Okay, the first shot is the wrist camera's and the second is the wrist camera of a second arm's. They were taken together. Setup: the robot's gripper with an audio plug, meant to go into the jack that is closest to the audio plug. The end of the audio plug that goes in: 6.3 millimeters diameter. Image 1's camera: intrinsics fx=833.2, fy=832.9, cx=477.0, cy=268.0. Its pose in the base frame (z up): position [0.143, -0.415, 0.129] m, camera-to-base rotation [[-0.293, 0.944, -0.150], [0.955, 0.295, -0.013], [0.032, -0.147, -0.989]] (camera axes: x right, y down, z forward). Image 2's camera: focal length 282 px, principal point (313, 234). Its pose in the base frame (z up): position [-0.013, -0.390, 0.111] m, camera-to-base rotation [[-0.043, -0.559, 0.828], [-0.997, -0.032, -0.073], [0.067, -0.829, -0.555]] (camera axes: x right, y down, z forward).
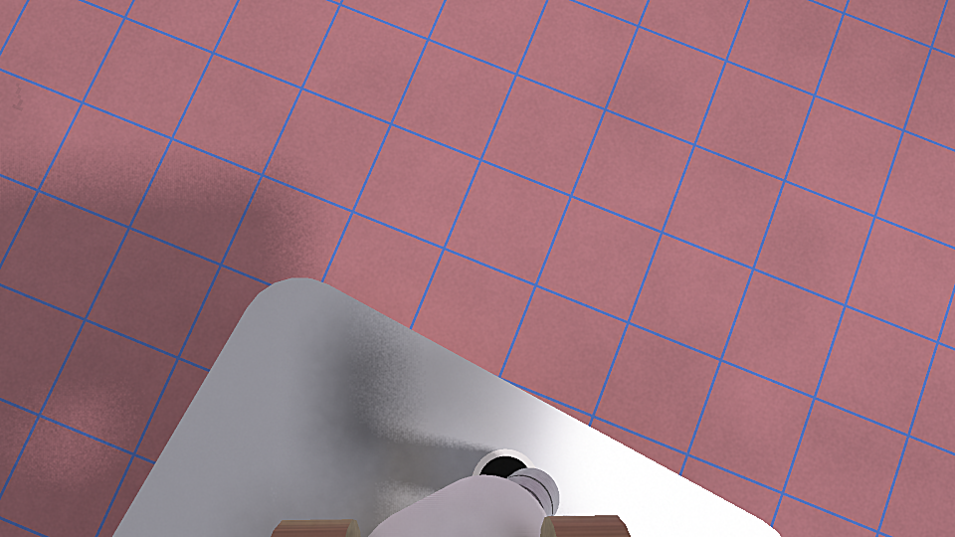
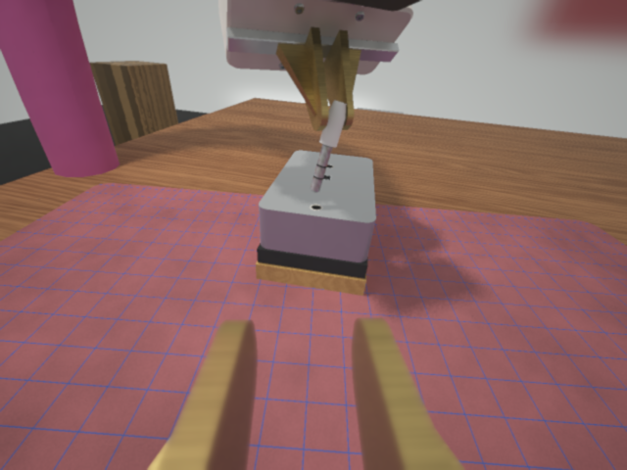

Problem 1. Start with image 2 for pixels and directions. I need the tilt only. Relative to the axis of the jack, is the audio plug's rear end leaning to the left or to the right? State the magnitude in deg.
11 degrees right

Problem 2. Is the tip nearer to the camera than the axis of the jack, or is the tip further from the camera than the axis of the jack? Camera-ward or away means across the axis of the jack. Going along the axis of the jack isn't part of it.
nearer

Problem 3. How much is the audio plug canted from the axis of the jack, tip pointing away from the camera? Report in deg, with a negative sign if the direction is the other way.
-5

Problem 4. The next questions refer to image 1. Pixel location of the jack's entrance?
(505, 484)

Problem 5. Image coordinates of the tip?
(531, 496)

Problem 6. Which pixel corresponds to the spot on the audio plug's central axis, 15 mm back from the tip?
(512, 516)

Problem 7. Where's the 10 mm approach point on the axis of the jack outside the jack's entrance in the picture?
(511, 493)

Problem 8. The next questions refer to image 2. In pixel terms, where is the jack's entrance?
(316, 207)

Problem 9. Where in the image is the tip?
(314, 191)

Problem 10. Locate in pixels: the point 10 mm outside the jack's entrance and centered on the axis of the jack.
(317, 193)

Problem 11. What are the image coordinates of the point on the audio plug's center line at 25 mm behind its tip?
(325, 152)

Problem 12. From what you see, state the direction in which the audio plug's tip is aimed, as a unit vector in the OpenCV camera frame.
[-0.26, 0.84, 0.48]

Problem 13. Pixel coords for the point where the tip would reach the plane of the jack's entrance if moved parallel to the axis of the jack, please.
(313, 207)

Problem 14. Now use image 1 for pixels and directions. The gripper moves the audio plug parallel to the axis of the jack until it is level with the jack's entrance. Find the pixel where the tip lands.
(522, 484)
